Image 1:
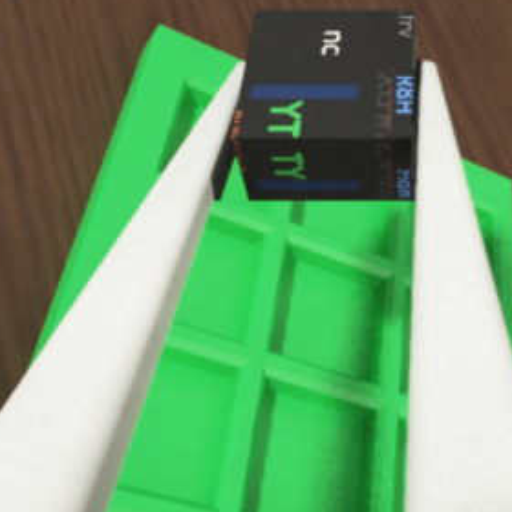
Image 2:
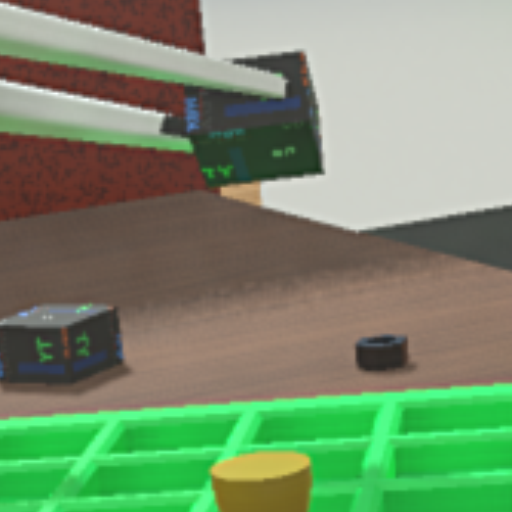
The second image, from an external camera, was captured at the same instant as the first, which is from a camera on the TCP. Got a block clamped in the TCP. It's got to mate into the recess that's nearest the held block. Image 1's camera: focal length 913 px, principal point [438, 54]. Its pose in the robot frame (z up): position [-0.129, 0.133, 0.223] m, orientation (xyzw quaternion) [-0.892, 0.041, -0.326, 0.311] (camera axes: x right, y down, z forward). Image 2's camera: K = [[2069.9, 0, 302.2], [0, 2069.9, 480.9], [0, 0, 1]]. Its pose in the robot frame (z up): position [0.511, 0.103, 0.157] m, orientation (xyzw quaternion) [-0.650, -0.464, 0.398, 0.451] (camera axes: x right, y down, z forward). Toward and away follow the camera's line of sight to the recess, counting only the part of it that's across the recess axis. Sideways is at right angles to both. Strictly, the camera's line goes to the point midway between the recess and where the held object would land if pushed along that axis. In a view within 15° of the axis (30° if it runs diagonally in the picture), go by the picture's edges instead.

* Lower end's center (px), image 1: [337, 135]
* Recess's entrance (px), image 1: [202, 263]
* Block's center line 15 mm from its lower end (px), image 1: [331, 88]
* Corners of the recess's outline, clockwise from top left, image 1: [157, 189], [268, 231], [248, 339], [124, 300]
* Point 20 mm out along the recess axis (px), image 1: [234, 227]
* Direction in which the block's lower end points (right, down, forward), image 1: [0.00, 0.67, 0.74]
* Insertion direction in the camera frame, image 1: [-0.56, 0.58, 0.59]
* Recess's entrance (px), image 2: [314, 423]
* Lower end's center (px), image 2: [257, 155]
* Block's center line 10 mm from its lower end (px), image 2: [255, 121]
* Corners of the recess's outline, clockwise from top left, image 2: [262, 412], [378, 404], [369, 435], [246, 443]
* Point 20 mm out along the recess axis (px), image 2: [306, 352]
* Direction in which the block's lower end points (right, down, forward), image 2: [0.07, 0.95, -0.30]
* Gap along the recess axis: 74 mm
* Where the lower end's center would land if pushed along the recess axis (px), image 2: [285, 425]
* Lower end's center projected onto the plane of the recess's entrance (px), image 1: [194, 289]

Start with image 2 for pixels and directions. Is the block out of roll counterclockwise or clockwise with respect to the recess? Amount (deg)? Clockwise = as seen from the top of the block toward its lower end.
2 deg counterclockwise

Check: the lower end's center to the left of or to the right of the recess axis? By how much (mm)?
8 mm left

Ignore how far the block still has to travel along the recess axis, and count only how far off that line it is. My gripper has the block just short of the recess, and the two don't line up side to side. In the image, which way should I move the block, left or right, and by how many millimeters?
Right, 8 mm

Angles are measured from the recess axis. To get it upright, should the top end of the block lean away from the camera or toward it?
toward

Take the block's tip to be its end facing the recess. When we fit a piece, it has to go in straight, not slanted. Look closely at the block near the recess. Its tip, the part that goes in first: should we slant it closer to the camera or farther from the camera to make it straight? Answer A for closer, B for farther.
B

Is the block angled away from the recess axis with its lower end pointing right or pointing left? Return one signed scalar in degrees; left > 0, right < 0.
1

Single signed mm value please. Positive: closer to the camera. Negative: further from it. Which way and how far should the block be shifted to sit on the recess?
1

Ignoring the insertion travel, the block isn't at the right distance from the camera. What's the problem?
It's too far from the camera.
